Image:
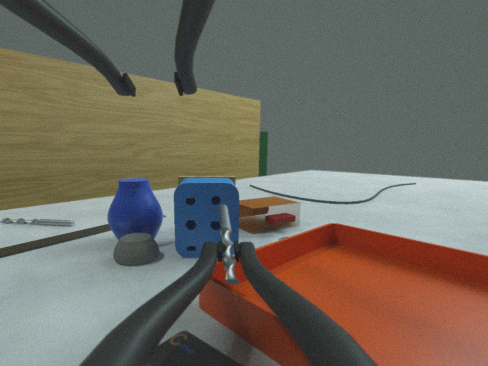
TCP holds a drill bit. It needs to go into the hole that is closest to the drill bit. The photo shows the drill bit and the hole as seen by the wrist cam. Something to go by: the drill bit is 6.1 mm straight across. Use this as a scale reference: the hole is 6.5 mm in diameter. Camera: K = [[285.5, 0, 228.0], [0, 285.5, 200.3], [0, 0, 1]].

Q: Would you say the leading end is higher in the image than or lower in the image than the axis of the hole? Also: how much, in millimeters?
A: lower, 3.3 mm
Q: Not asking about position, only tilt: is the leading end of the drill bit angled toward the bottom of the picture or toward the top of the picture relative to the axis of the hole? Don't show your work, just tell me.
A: up
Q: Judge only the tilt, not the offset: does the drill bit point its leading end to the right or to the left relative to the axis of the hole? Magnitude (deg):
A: 0 degrees
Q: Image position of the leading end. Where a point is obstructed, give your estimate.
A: x=223, y=208
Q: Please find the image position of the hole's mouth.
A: x=216, y=200
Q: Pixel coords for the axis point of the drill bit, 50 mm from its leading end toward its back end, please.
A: x=228, y=248
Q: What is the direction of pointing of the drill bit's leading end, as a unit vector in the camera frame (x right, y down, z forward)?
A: [-0.07, -0.36, 0.93]
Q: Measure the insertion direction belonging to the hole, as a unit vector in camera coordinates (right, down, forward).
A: [-0.06, -0.19, 0.98]
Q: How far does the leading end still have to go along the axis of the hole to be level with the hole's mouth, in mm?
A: Unclear when looking along the axis: roughly 4 to 24 mm. A side view would help.
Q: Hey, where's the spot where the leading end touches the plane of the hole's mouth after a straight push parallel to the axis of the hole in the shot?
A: x=222, y=205
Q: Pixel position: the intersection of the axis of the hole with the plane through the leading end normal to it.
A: x=216, y=203
